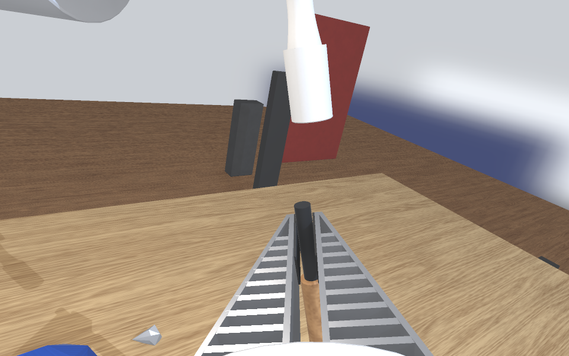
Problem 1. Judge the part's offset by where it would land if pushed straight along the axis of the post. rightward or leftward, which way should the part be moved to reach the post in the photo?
leftward
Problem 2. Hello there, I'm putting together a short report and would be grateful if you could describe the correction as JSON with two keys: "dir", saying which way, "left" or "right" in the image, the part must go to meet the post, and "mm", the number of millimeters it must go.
{"dir": "left", "mm": 7.5}
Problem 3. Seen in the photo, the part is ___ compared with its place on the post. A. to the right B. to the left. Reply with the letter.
A
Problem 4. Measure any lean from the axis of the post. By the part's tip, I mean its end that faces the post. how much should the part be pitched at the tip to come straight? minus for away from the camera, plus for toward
-3°
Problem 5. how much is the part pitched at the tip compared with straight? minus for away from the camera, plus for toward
+3°
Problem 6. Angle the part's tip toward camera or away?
away
